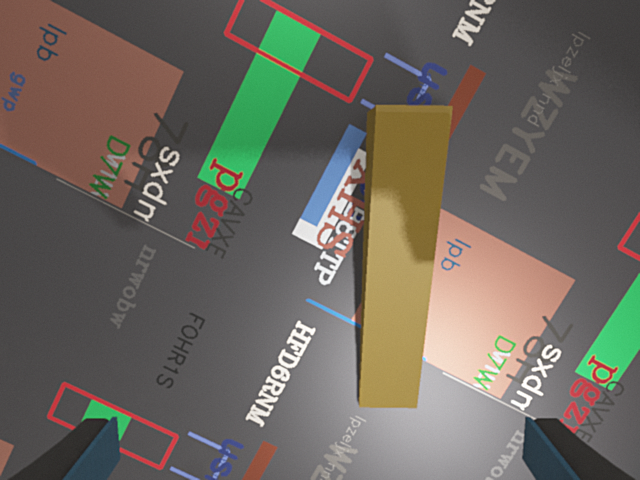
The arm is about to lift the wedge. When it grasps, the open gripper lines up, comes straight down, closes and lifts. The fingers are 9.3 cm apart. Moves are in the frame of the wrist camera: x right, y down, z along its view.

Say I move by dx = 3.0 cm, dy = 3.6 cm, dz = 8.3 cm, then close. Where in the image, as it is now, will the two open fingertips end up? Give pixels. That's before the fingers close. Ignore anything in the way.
(278, 444) and (512, 444)

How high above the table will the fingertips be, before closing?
0.6 cm

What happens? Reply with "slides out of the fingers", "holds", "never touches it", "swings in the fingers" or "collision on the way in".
never touches it
